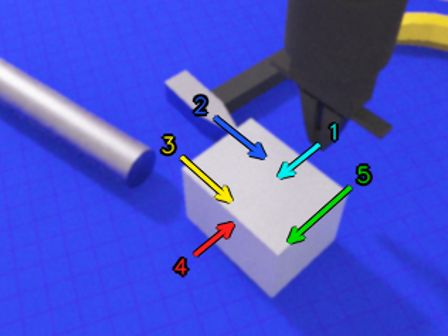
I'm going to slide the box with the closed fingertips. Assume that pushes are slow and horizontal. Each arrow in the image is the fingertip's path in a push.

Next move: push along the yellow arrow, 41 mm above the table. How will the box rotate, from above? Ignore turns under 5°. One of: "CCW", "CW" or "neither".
CCW
